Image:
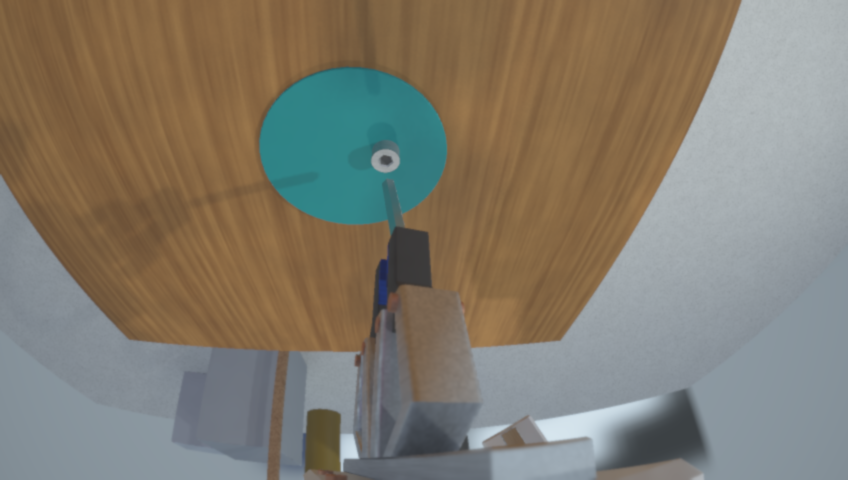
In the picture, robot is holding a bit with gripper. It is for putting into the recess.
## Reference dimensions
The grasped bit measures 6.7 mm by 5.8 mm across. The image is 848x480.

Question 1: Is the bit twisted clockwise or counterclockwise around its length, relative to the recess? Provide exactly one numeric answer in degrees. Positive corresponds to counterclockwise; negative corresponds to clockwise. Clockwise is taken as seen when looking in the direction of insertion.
0
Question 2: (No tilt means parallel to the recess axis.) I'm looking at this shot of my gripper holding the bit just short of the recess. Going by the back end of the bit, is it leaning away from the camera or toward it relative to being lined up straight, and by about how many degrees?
Toward the camera, 15°
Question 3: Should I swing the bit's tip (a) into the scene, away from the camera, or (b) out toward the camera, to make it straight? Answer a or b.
b
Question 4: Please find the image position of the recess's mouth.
[385, 161]
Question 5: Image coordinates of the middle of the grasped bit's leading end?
[388, 184]
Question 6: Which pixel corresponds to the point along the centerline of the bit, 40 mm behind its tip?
[396, 225]
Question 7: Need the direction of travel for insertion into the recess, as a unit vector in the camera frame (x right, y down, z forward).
[-0.08, -0.75, 0.66]
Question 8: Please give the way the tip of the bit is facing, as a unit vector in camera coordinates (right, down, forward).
[-0.18, -0.54, 0.82]
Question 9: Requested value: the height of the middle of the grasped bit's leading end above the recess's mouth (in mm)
19 mm
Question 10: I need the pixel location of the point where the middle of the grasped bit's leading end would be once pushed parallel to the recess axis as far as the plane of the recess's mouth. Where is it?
[388, 160]
